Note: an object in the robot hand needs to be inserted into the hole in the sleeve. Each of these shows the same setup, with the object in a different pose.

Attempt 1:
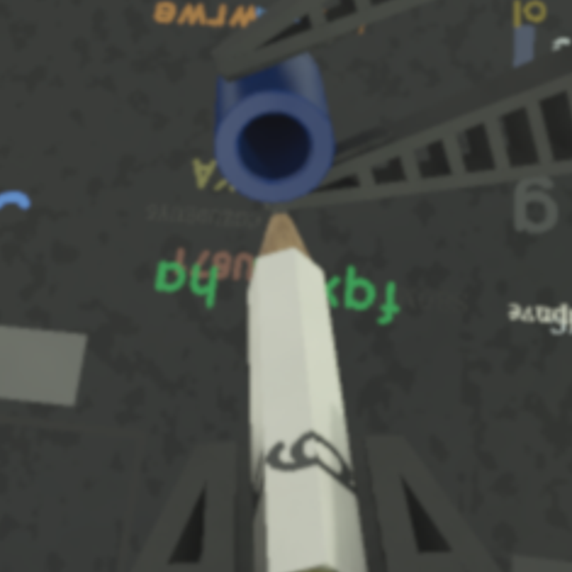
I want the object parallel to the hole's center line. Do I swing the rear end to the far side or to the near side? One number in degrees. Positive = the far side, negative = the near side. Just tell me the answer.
0

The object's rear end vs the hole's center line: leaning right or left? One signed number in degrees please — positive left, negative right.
0

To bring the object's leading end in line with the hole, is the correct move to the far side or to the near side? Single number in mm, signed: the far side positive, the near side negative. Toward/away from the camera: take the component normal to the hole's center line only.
0.0

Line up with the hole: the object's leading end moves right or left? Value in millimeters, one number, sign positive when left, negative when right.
0.0

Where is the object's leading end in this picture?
(279, 206)

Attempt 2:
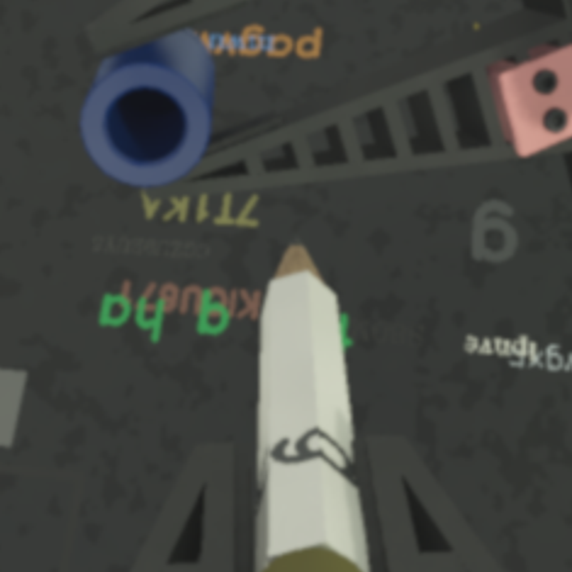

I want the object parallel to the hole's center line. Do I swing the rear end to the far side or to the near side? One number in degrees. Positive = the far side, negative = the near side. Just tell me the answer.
2

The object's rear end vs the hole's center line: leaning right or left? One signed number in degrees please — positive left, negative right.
2

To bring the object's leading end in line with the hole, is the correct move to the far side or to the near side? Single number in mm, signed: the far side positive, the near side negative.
-14.3

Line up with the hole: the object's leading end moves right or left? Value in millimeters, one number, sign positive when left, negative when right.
25.5

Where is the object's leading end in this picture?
(295, 240)

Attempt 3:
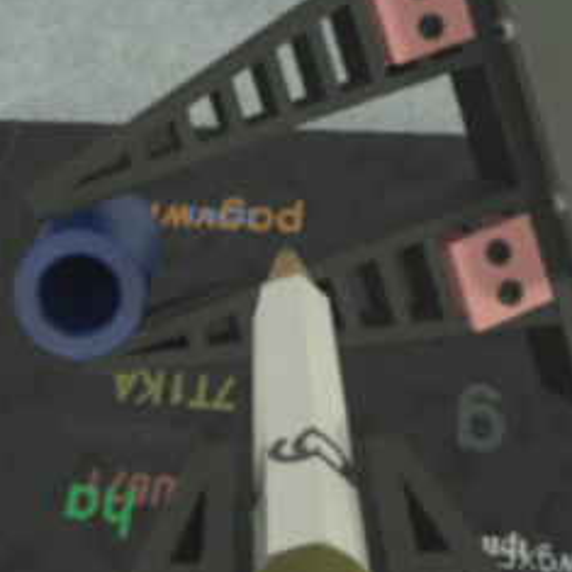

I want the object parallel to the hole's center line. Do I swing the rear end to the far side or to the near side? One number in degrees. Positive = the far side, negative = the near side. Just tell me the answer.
-6

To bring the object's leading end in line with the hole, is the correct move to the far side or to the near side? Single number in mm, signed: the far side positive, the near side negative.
14.6

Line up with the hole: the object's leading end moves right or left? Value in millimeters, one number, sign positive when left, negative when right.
31.5

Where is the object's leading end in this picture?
(286, 245)

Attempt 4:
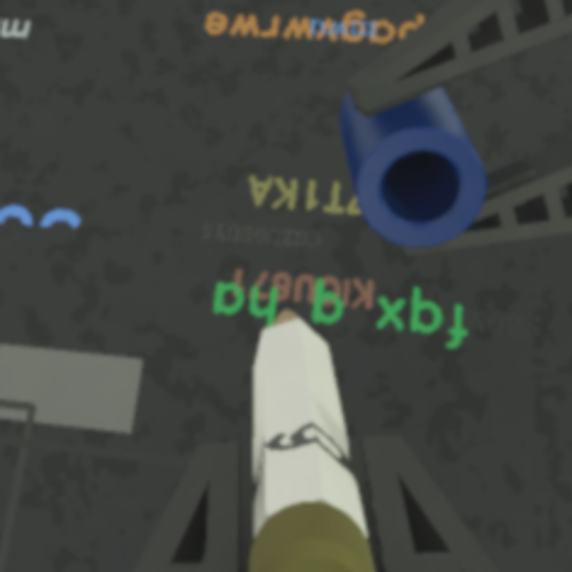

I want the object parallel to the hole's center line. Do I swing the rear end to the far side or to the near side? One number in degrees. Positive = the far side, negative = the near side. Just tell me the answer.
16

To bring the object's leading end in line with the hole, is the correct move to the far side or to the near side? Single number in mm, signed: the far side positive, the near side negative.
-11.7

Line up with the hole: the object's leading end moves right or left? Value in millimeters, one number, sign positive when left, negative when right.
-25.8

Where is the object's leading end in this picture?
(286, 311)
